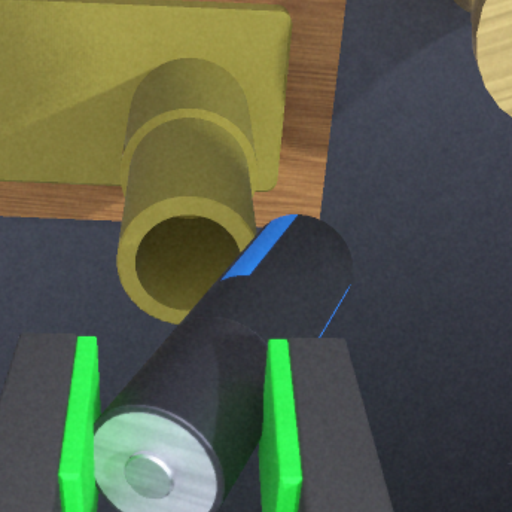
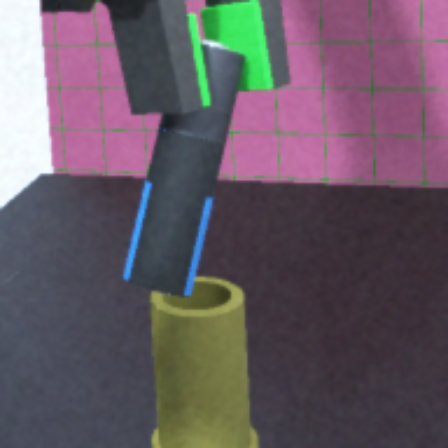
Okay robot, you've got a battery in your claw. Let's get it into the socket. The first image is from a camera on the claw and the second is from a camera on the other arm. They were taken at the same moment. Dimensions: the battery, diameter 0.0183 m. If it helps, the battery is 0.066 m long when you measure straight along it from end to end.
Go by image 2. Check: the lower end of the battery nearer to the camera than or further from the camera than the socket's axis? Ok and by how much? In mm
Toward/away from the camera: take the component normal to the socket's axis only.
nearer, 17.1 mm

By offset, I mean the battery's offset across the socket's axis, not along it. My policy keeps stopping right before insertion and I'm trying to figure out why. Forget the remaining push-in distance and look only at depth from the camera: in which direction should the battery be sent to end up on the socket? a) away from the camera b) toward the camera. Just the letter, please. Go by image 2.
a

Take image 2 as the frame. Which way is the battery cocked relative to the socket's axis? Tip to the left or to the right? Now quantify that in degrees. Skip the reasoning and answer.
left, 17°

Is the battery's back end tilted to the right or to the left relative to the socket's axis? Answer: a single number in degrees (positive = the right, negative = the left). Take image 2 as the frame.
17

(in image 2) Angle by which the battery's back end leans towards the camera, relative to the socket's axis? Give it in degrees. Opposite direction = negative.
-14

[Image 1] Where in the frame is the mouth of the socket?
(188, 264)

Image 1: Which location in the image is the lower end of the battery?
(301, 263)

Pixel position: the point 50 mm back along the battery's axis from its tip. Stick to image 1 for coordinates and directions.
(196, 409)

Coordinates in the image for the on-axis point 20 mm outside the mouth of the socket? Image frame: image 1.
(187, 317)

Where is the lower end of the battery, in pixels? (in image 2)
(156, 286)

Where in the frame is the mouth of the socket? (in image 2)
(196, 295)

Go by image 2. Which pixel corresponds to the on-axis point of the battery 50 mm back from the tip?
(199, 101)

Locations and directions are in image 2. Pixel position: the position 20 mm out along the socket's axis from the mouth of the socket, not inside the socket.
(192, 226)

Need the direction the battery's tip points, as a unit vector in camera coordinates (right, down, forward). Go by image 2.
[-0.24, 0.97, -0.05]

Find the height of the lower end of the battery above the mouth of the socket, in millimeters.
10.2 mm

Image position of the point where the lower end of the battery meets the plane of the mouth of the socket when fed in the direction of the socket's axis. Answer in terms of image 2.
(159, 323)

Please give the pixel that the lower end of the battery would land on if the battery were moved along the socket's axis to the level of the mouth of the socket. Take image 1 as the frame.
(296, 238)
